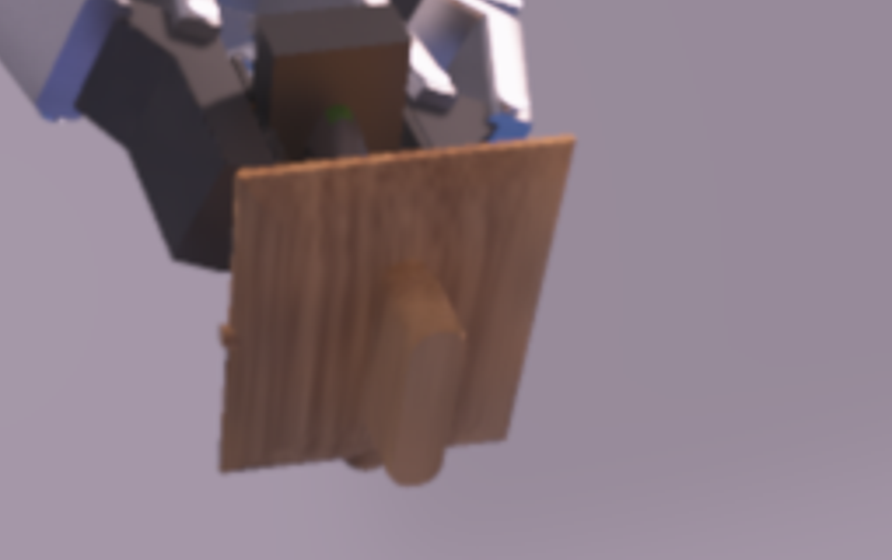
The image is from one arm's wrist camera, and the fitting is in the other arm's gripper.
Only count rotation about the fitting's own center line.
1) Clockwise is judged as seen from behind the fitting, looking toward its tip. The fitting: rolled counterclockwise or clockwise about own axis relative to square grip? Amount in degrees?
24.2° clockwise
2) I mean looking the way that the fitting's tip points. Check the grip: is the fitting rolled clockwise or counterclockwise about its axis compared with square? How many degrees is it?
24.2° clockwise
